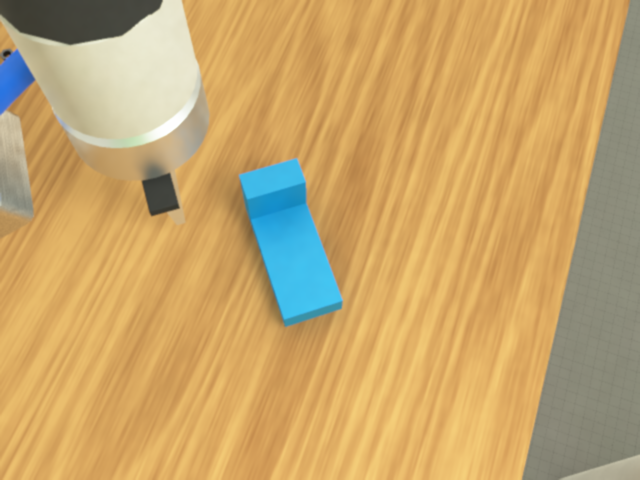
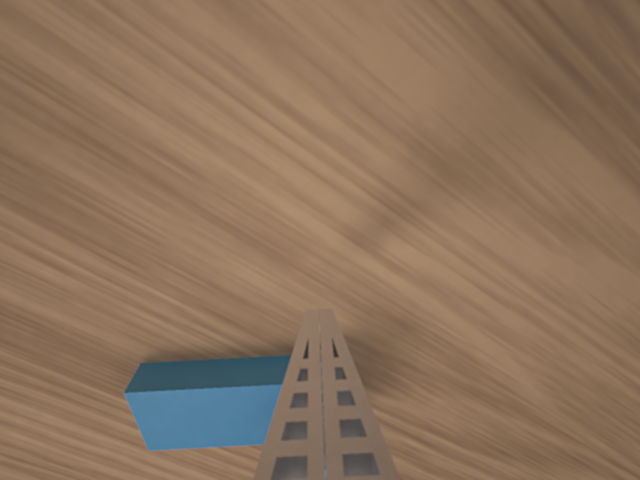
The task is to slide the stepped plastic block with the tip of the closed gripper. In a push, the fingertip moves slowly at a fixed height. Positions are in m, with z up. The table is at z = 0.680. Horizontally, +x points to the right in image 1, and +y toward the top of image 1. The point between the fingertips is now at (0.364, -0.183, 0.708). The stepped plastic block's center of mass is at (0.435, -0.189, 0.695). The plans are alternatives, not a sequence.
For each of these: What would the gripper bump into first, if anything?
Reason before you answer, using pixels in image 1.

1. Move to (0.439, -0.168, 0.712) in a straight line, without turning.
Path of the gripper's tip: (179, 218) to (292, 195)
Height above the table: 0.028 m to 0.032 m
After 0.042 m, a finger hits the stepped plastic block at (242, 183).
Answer: The stepped plastic block

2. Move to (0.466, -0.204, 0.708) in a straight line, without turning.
Path of the gripper's tip: (179, 218) to (332, 247)
Height above the table: 0.028 m to 0.028 m
Nothing is in the way.
Answer: Nothing

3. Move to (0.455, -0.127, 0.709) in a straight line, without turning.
Path of the gripper's tip: (179, 218) to (316, 146)
Height above the table: 0.028 m to 0.029 m
After 0.043 m, a finger hits the stepped plastic block at (239, 174).
Answer: The stepped plastic block

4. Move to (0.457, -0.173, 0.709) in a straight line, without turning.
Path of the gripper's tip: (179, 218) to (320, 204)
Height above the table: 0.028 m to 0.029 m
After 0.043 m, a finger hits the stepped plastic block at (244, 188).
Answer: The stepped plastic block
